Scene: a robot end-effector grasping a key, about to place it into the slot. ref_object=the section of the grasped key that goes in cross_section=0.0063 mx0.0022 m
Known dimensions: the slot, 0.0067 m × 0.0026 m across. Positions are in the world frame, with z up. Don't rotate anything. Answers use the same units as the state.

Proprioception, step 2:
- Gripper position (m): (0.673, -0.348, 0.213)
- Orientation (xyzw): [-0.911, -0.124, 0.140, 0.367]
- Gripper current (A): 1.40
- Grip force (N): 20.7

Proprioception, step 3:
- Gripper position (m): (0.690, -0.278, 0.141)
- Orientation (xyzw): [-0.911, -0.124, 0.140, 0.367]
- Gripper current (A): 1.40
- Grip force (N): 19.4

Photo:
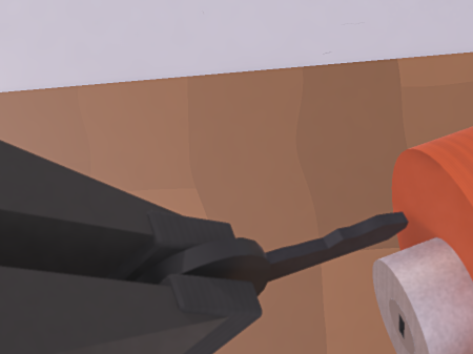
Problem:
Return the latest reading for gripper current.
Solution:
1.40 A
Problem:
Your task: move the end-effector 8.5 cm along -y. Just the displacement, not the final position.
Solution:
(0.000, -0.085, 0.000)
